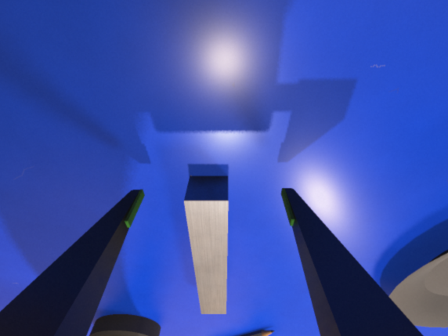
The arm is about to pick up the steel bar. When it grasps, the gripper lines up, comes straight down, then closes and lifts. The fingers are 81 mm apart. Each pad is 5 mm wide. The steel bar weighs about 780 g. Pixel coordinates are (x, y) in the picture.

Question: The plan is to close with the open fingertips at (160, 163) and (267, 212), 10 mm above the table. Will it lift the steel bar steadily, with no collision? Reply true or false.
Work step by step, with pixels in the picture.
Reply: Way in: clear.
The fingers overlap it by 13 mm from their tips.
They meet a corner or a slope.
That's too steep for friction to hold.
Answer: false
